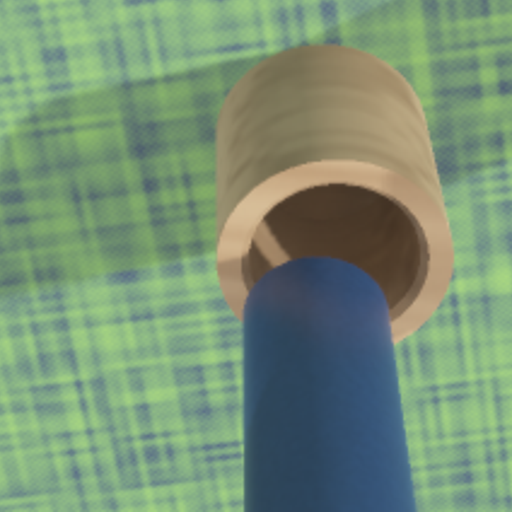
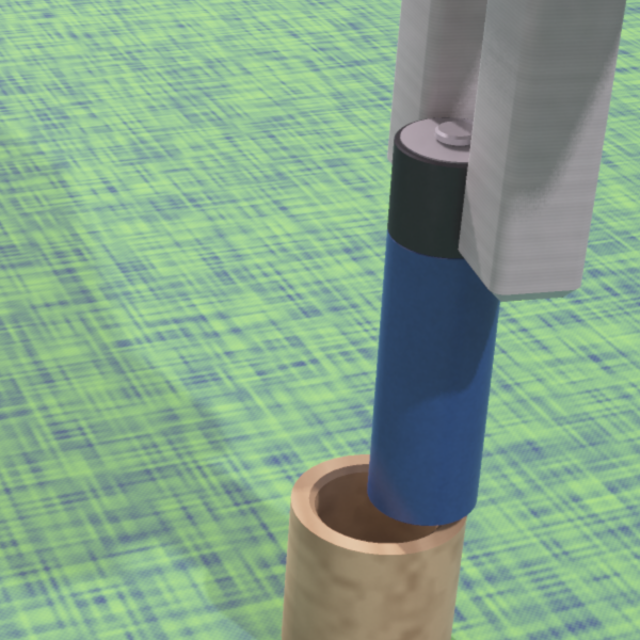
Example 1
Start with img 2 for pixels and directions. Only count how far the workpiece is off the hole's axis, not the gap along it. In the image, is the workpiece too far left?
No
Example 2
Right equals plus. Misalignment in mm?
5.4 mm
